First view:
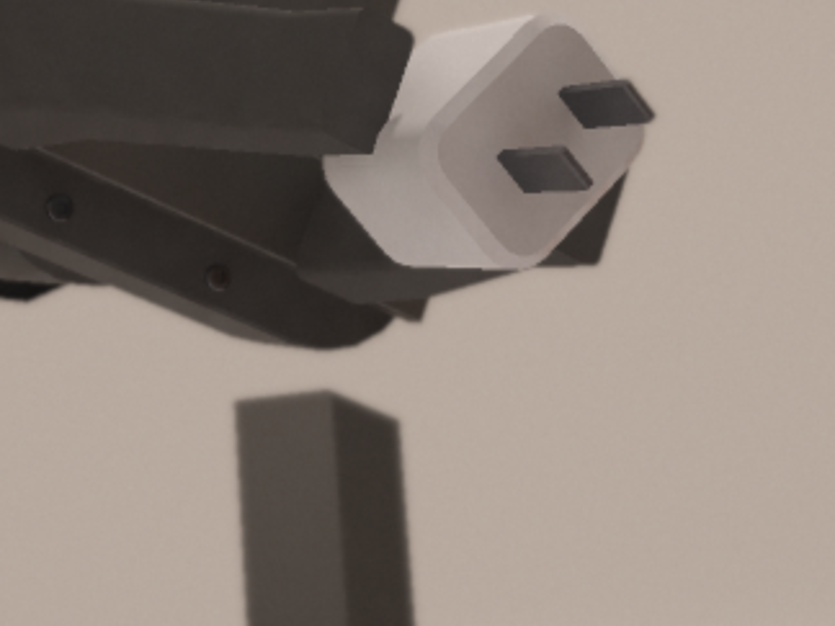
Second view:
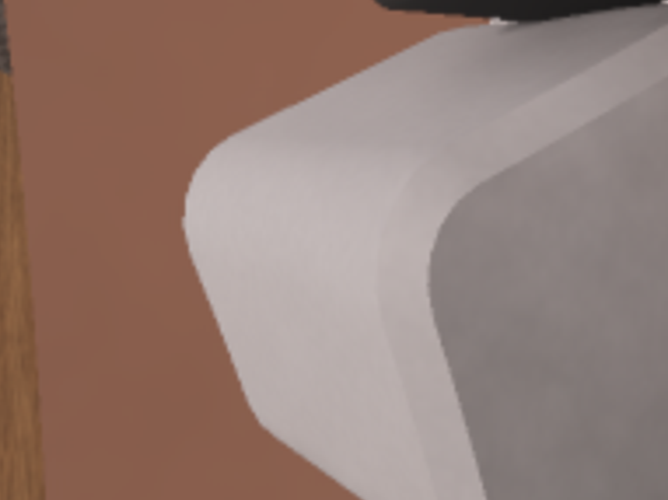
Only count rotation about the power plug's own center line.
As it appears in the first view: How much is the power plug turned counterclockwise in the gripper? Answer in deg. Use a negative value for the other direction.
-25

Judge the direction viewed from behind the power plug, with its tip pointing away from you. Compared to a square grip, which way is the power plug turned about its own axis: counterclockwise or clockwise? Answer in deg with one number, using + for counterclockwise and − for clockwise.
+25

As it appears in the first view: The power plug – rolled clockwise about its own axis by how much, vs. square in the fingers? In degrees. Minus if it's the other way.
+25

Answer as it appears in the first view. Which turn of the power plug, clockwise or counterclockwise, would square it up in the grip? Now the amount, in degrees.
25° counterclockwise

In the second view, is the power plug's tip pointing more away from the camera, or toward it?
away
